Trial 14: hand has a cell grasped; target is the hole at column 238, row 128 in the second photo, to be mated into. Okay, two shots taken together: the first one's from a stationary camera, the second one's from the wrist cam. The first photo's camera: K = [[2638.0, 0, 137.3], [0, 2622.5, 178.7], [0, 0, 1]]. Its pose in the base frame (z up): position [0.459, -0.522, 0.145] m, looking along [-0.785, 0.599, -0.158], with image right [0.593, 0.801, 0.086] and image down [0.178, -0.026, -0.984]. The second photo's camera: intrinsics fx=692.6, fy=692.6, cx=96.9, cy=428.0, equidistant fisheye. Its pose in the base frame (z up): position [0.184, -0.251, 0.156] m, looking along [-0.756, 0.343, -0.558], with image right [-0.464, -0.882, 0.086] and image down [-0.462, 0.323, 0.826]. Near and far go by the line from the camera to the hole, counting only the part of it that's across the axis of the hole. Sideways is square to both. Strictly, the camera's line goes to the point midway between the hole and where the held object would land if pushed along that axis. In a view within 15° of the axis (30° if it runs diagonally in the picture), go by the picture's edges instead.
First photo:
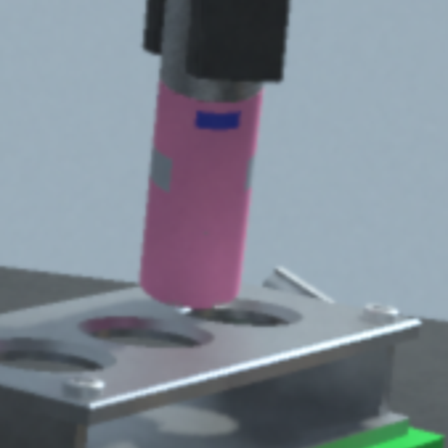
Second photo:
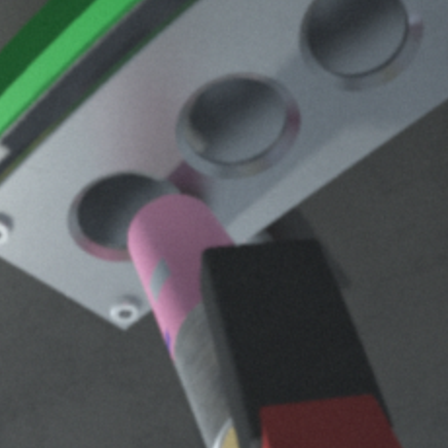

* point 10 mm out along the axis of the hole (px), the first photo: [151, 275]
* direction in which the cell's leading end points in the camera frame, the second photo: [-0.12, -0.62, 0.78]
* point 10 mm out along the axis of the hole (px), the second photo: [252, 158]
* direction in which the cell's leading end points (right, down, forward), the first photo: [-0.09, 0.89, 0.45]
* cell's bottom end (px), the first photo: [189, 285]
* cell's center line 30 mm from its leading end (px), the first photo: [205, 137]
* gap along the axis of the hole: 3.8 mm
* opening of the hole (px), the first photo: [145, 331]
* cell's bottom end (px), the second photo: [173, 236]
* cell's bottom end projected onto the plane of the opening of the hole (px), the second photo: [170, 224]
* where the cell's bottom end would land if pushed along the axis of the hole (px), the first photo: [187, 306]
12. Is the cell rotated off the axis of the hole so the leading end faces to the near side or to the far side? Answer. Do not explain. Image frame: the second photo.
far side
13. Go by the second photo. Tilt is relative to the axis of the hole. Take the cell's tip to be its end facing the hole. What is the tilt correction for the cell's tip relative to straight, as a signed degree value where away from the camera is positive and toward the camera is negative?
-15°
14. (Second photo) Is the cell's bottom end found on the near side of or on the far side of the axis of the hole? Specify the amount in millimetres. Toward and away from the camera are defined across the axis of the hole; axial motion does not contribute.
far side, 17.5 mm
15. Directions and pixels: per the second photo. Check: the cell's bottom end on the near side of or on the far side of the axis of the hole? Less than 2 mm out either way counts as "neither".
far side
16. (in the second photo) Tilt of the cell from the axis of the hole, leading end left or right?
left
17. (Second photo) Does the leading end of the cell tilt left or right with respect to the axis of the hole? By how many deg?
left, 8°
